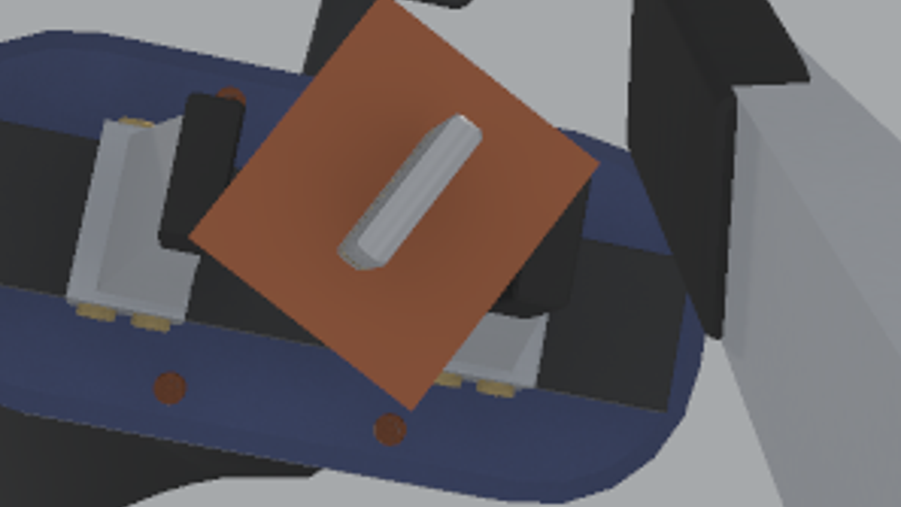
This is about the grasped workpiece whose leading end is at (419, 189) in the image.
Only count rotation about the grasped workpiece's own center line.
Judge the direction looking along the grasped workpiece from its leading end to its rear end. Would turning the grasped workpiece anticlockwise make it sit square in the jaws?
Yes
